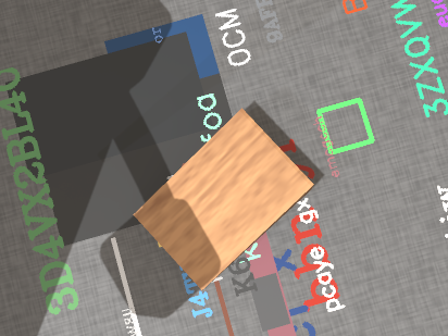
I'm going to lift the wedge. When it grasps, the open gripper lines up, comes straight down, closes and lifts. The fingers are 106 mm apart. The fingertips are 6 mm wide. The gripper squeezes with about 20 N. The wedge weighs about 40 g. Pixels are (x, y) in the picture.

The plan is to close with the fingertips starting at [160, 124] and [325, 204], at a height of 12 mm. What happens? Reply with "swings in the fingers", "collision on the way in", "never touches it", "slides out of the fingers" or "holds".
holds
